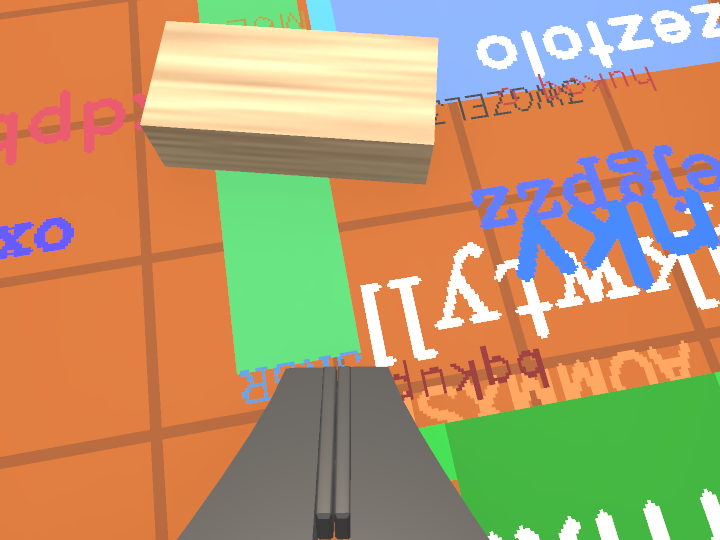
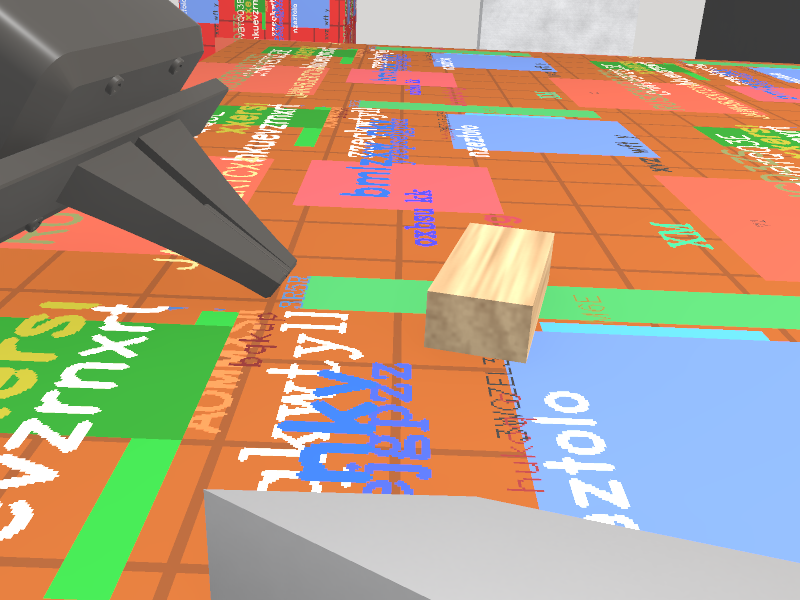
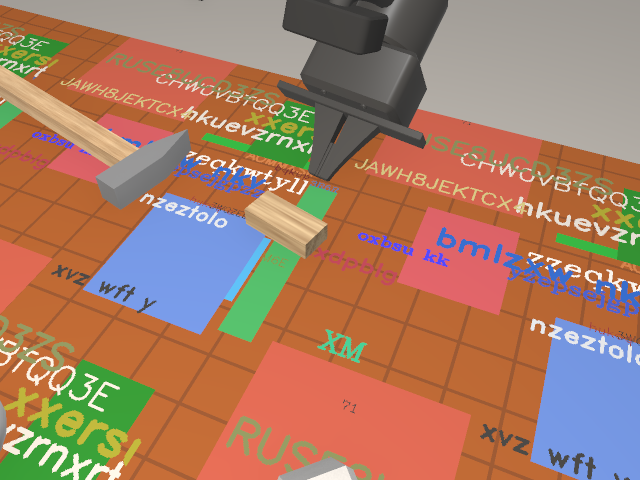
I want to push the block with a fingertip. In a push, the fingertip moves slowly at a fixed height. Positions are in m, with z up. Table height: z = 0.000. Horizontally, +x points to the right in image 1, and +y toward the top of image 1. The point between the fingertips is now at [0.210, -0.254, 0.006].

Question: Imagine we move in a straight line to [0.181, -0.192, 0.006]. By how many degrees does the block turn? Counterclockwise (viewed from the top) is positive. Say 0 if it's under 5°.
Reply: -34

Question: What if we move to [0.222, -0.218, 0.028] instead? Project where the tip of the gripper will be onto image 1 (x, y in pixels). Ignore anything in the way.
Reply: [412, 129]
